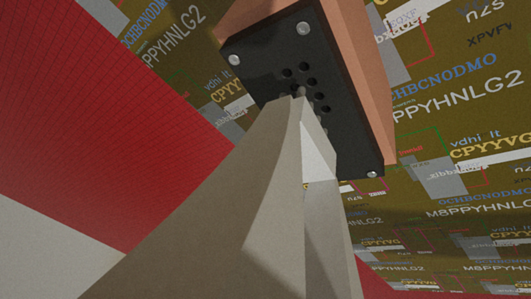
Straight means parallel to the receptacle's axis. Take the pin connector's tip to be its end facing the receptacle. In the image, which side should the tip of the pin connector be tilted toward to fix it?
Right

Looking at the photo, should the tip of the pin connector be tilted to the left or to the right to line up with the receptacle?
To the right.

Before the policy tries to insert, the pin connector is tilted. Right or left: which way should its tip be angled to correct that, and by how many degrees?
Right, 3 degrees

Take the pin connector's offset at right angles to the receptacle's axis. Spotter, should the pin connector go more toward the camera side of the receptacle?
Yes

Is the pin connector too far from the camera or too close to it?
Too far from the camera, by 1.8 mm.

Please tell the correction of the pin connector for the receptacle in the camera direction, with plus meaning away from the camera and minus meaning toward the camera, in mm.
-1.8 mm

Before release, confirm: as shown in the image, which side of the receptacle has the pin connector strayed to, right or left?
Right
